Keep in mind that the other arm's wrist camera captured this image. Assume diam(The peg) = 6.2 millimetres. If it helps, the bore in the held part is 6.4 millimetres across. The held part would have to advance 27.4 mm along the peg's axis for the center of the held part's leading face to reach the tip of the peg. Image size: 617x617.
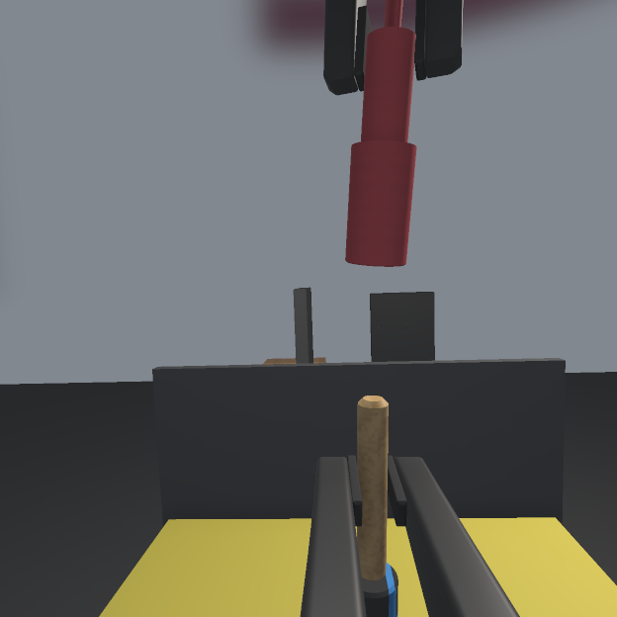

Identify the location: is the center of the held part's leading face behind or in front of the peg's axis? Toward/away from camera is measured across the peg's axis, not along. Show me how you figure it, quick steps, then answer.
Leading end at [375, 263], peg at [373, 398]
Gap along the axis ≈ 27.4 mm
Pushed straight on, it lands at [374, 386]
Its miss has a component of 11.5 px away from the viewer
Scale that way ≈ 1.35 px/mm
Offset = 11.5 / 1.35 = 8.5 mm
So: Behind
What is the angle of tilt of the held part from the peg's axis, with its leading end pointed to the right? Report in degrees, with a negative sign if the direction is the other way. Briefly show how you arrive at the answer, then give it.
Leading end at [375, 263]
30 mm back along its center line: [386, 111]
If it were straight, that would be at [376, 119]
The difference has a component of 9.0 px to the right
At about 4.94 px/mm, that's 9.0 / 4.94 = 1.8 mm
Its tail end leans asin(1.8 / 30) = 3° that way, so its leading end points to the left
So: -3
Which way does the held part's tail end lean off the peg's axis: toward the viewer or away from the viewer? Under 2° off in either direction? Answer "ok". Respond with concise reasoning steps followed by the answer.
If it were straight, the held part would be seen about 93° from end-on
It's seen about 84° from end-on
Its tail end leans 93 - 84 = 9° toward the viewer, so its leading end points away from the viewer
So: Toward
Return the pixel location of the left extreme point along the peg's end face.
[362, 397]
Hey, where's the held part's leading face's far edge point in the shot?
[375, 260]
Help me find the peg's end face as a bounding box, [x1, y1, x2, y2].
[362, 395, 383, 401]
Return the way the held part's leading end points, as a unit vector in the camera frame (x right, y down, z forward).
[-0.04, 0.97, 0.23]
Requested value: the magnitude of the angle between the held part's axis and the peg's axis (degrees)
9
